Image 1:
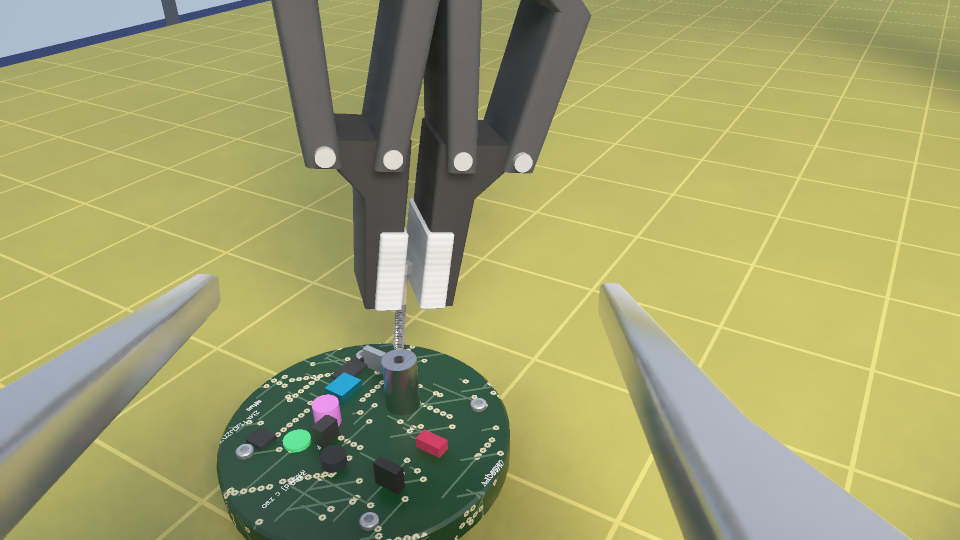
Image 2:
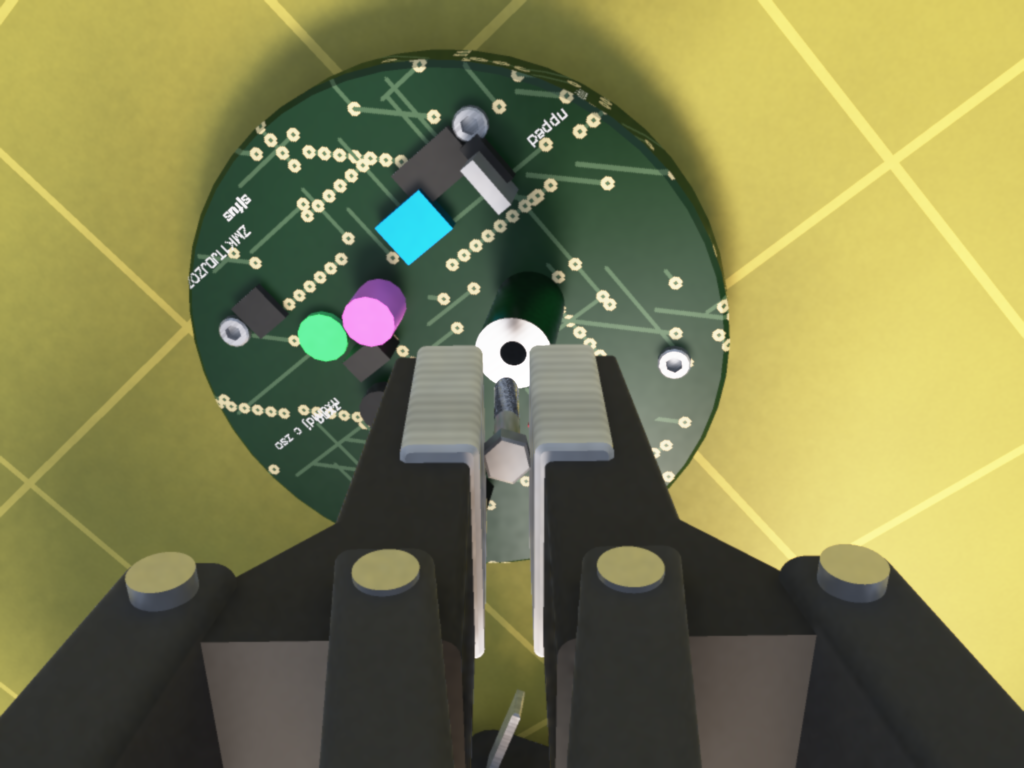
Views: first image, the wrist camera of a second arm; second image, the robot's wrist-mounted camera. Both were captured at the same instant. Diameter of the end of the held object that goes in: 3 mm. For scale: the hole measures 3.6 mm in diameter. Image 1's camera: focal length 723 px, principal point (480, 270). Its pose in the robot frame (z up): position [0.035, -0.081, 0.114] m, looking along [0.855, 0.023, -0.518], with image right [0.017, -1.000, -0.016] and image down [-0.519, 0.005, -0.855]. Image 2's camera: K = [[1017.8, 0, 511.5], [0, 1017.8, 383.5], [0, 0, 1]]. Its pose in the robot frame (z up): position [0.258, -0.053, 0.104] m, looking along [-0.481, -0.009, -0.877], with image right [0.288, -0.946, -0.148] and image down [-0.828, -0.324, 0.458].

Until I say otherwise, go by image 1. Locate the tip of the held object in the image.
(398, 347)
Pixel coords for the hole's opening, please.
(399, 359)
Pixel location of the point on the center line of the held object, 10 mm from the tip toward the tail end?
(400, 314)
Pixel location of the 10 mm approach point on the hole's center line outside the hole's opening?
(396, 331)
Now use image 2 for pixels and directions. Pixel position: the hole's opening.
(513, 353)
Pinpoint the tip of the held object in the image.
(506, 387)
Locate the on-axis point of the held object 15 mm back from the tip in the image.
(506, 428)
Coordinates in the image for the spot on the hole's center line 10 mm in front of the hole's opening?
(501, 389)
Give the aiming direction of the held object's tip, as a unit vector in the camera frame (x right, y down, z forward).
[-0.01, -0.30, 0.95]
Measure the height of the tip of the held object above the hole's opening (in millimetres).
5.9
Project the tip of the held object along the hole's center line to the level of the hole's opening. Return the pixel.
(513, 366)
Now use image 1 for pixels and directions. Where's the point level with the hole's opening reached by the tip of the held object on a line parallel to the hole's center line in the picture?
(400, 363)
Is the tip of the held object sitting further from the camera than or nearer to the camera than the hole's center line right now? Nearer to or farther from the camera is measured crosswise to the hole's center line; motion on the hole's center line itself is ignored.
Nearer
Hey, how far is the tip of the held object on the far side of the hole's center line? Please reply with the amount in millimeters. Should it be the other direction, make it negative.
-1.9
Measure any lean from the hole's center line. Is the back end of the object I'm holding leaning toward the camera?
No.
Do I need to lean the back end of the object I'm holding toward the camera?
Yes.
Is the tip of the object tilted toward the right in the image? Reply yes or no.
no
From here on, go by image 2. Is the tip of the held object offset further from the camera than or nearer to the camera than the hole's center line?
Further
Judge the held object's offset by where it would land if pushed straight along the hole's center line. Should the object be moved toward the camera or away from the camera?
toward the camera
